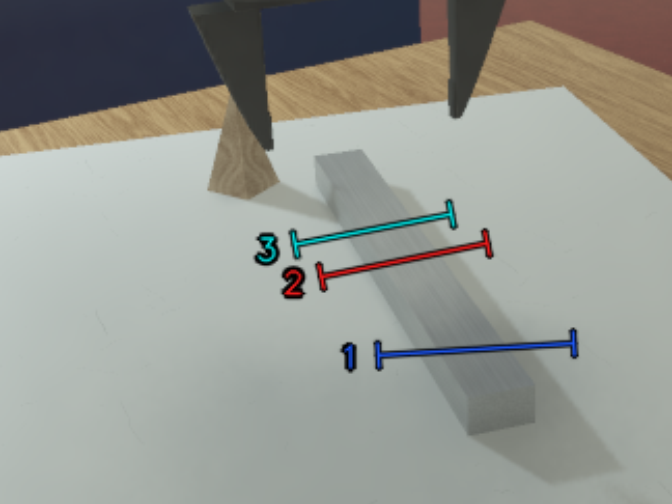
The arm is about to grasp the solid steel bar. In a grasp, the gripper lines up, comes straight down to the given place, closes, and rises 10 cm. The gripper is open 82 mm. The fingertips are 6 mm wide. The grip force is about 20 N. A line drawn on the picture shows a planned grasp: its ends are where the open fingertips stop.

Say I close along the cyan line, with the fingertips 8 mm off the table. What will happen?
It swings in the fingers, since they grip too far from its center of mass.
